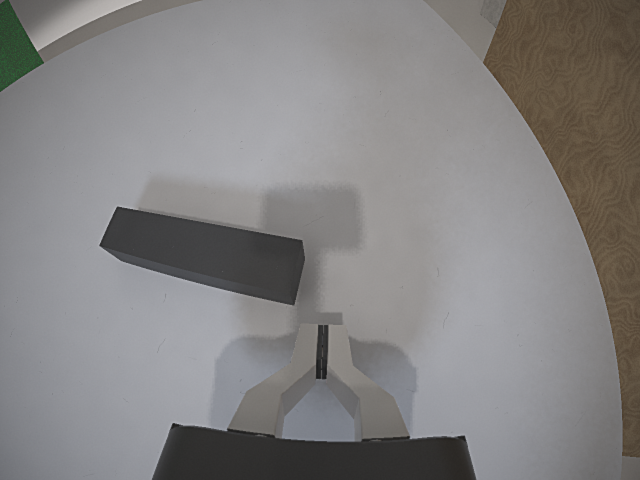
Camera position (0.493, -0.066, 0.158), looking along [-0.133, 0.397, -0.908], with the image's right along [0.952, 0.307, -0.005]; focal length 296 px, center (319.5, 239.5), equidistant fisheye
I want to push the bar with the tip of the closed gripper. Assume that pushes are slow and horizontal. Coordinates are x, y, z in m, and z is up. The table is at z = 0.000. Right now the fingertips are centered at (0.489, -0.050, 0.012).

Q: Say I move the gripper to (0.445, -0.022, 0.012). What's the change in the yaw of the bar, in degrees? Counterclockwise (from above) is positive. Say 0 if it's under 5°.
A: 19
